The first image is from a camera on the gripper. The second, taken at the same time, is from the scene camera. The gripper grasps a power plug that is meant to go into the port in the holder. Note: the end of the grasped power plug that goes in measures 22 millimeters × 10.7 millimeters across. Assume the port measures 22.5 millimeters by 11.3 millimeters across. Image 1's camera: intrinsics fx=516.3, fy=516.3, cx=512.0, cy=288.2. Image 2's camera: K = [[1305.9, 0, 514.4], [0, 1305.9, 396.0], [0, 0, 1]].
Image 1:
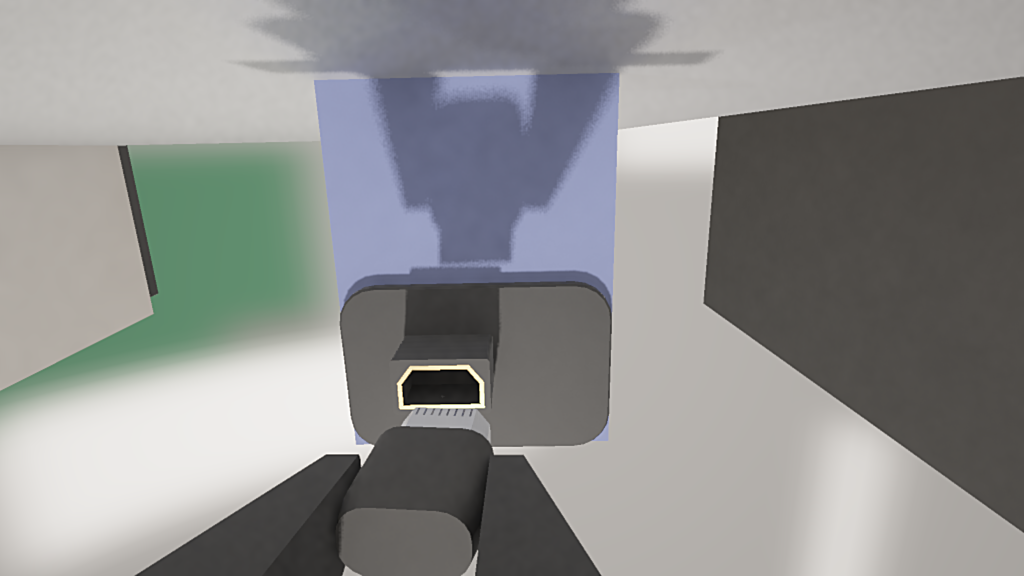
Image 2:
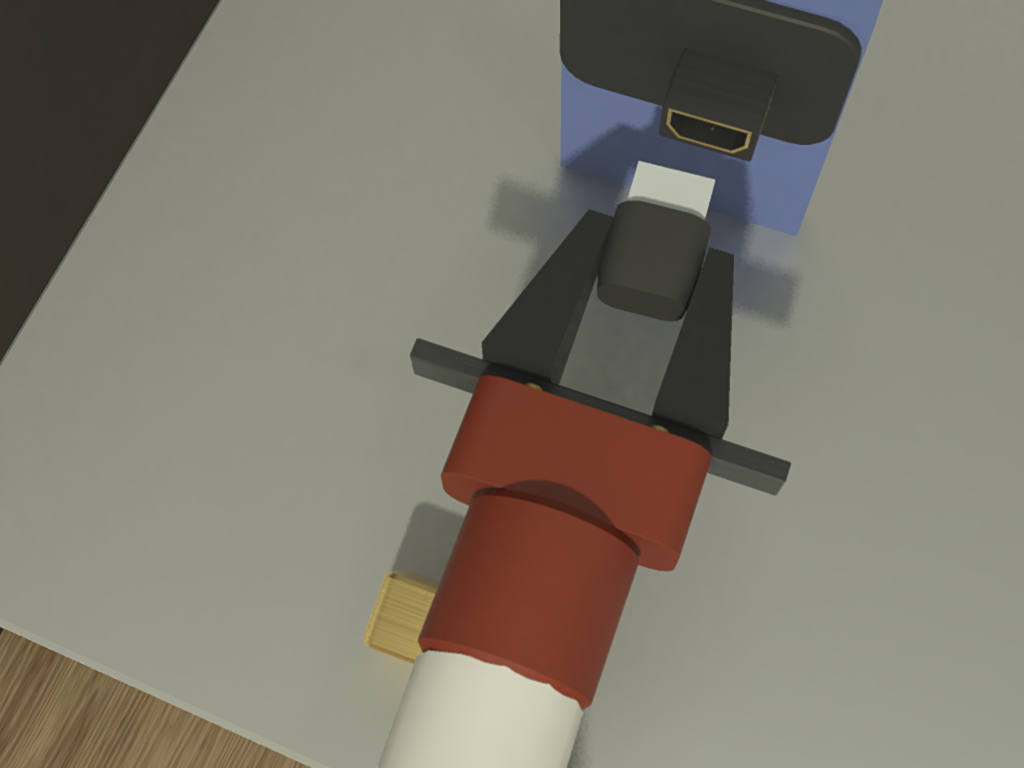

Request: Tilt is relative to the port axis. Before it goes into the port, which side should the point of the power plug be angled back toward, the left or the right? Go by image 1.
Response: It should be angled back toward the left.

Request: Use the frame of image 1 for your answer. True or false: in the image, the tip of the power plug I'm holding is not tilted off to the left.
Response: True

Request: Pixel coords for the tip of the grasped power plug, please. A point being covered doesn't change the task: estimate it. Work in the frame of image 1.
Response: [446, 426]

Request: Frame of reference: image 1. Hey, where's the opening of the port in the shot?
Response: [440, 387]

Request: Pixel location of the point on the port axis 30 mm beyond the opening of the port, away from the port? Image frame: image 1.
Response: [422, 445]

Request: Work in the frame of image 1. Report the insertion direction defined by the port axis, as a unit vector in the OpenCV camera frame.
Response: [0.01, -0.27, 0.96]

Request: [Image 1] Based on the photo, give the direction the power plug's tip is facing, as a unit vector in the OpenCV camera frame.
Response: [0.07, -0.27, 0.96]

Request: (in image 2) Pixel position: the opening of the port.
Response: [707, 132]

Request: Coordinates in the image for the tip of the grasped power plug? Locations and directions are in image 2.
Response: [675, 179]

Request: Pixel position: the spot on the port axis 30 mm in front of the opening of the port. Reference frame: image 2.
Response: [676, 220]

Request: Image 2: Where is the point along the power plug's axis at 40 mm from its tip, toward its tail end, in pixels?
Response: [640, 302]

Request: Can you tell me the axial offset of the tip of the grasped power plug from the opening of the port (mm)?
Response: 18.7 mm

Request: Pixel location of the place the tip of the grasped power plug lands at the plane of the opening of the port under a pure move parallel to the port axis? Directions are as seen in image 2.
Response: [694, 125]

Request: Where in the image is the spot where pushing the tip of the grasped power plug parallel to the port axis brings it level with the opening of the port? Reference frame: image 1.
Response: [455, 392]
